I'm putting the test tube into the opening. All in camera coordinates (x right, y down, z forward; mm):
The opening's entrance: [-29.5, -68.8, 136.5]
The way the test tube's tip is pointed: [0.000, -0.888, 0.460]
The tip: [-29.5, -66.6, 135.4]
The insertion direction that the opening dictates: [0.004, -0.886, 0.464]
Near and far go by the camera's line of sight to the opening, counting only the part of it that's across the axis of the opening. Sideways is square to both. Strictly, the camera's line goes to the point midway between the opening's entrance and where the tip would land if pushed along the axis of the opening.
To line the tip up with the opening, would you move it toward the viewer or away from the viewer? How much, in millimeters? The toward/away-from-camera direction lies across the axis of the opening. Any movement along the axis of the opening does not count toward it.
Toward, 0.1 mm

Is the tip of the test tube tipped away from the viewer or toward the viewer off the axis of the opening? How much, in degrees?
0 deg

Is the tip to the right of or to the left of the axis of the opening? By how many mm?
0.0 mm
